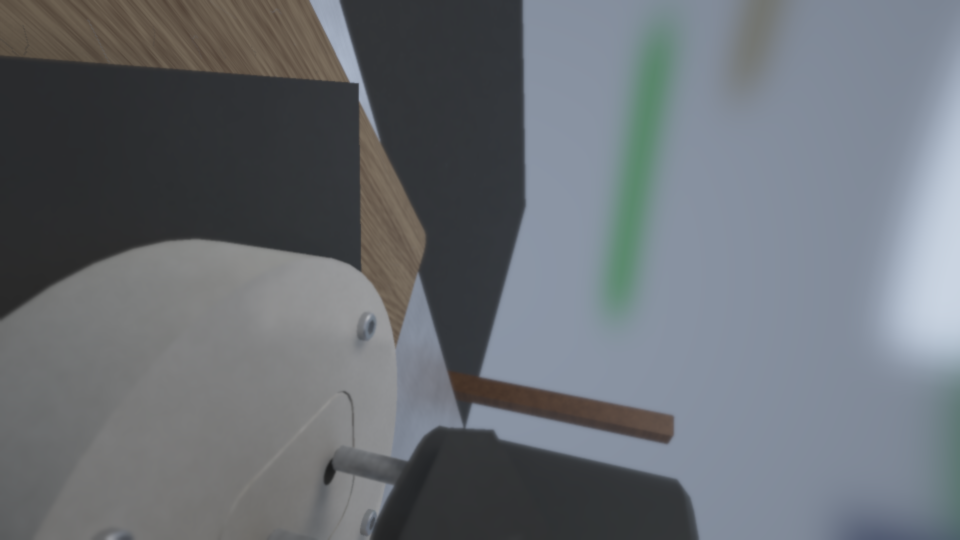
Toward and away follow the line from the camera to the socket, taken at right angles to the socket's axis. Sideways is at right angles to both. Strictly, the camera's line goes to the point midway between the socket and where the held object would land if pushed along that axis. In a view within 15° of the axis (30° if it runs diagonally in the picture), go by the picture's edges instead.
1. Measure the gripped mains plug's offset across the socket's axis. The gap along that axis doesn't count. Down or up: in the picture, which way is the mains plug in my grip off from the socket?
up

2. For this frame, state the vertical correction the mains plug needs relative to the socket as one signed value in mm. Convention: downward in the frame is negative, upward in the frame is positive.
-2.2 mm

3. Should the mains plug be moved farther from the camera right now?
Yes

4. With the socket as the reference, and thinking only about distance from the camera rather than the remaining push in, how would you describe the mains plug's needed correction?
Further from the camera

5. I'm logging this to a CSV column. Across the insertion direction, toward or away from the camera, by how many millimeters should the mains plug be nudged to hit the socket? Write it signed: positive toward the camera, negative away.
-2.4
